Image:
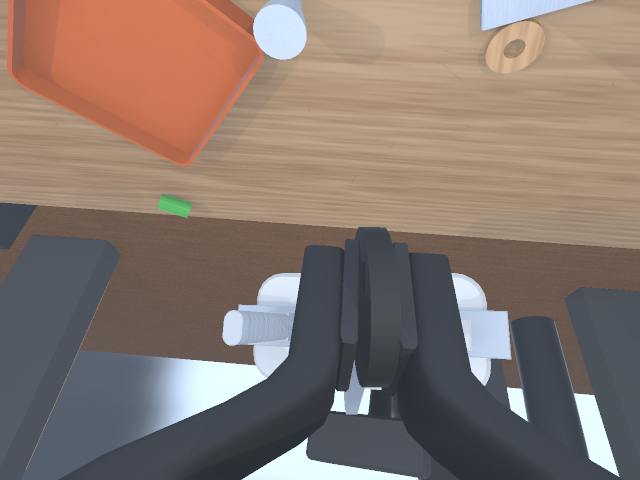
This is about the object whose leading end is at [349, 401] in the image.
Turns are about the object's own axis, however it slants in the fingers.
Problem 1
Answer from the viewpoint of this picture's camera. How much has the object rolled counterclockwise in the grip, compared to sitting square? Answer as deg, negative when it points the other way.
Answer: 5
